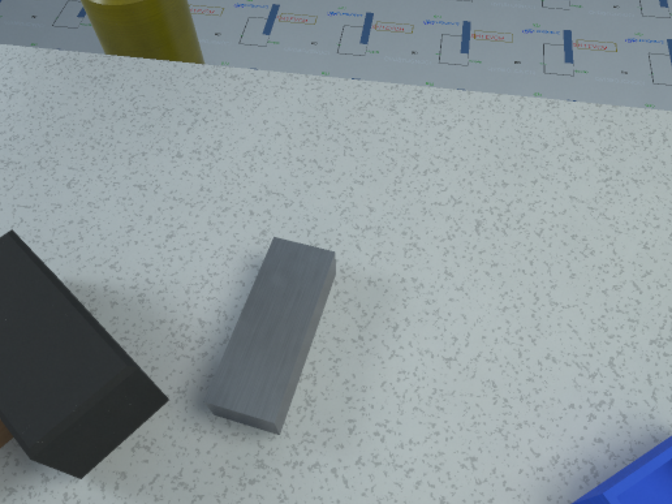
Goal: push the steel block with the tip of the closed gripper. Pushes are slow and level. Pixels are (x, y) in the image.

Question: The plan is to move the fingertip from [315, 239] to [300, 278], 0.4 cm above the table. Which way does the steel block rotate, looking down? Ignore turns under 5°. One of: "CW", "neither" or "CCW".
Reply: neither
